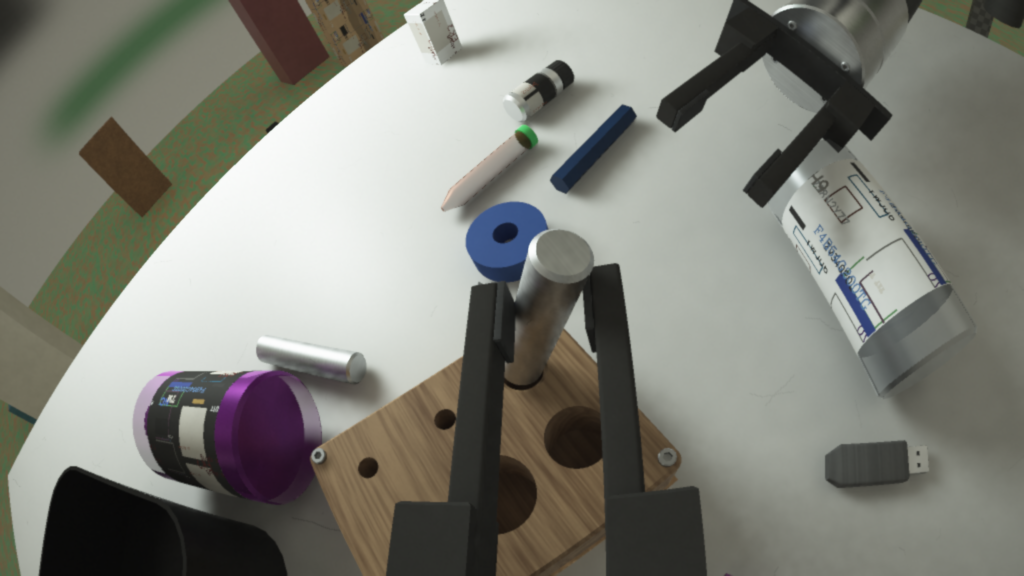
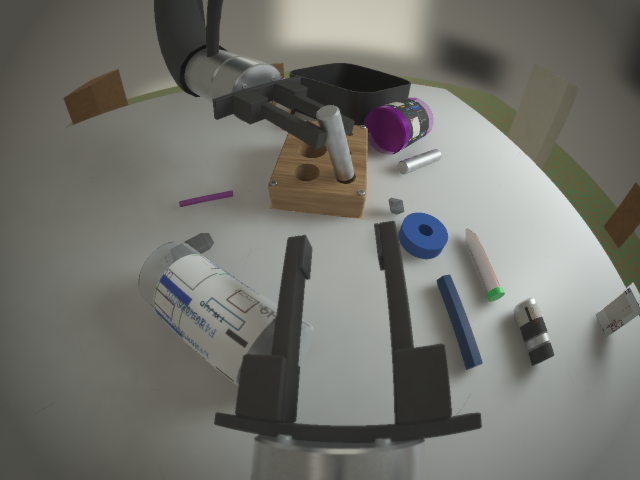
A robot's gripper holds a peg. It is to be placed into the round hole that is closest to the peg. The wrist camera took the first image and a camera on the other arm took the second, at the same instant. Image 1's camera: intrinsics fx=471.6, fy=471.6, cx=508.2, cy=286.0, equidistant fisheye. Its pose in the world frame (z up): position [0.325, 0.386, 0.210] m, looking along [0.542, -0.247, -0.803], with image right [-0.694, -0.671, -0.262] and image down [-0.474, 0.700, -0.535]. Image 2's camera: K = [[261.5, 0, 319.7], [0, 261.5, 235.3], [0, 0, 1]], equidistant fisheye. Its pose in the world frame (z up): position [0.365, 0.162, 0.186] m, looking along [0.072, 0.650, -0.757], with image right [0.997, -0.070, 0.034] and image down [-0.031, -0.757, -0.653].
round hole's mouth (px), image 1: (521, 368)
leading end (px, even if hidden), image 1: (520, 365)
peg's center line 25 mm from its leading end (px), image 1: (530, 338)
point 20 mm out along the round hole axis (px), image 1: (514, 343)
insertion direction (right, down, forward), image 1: [0.16, 0.61, 0.78]
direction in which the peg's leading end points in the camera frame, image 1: [-0.12, 0.53, 0.84]
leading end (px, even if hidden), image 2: (345, 174)
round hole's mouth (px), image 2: (344, 176)
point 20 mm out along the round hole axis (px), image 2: (346, 160)
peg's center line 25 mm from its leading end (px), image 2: (340, 156)
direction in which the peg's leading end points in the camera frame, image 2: [0.24, 0.41, 0.88]
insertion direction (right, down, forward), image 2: [-0.02, 0.55, 0.83]
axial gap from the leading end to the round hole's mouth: 2 mm
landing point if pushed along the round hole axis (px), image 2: (345, 176)
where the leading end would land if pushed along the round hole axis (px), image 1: (521, 368)
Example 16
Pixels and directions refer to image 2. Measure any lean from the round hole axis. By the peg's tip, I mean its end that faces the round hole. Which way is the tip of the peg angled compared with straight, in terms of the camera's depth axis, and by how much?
Away from the camera, 11°
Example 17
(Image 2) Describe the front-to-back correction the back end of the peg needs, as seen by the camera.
Leaning away from the camera
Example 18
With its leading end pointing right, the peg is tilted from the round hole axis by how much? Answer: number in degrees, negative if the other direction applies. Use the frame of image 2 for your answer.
14
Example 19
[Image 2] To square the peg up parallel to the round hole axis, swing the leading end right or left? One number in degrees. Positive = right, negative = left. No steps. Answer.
-14
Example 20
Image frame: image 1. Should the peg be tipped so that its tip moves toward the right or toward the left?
Its tip should move toward the right.
